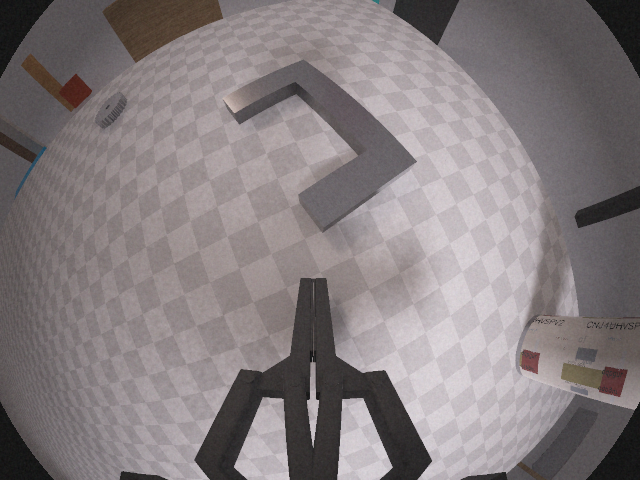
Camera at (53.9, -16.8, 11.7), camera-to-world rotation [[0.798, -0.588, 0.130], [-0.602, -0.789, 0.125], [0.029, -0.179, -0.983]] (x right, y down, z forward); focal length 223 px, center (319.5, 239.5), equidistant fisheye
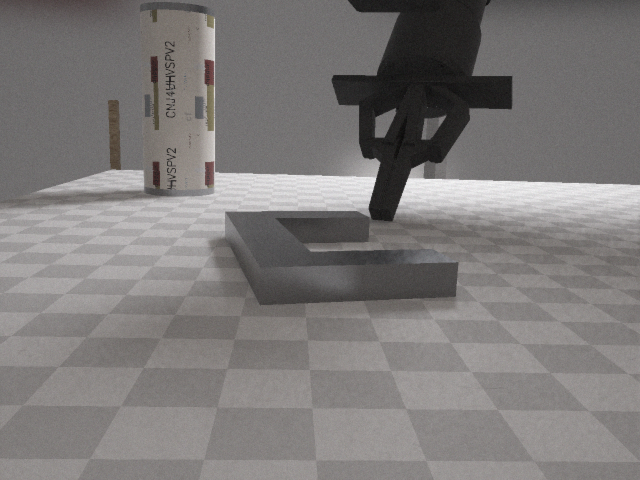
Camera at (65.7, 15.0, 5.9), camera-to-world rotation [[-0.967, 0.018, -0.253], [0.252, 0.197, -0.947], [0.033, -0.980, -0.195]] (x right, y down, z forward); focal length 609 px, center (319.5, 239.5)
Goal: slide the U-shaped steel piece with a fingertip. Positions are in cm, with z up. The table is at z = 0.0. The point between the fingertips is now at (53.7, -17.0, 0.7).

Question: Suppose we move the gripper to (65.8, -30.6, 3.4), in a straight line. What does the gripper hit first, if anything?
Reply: The can

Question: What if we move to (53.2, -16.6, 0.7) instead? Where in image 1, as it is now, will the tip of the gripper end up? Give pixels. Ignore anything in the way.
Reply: (301, 283)

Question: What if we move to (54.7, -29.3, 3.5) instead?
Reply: (467, 441)

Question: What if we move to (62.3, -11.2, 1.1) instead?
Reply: (369, 119)
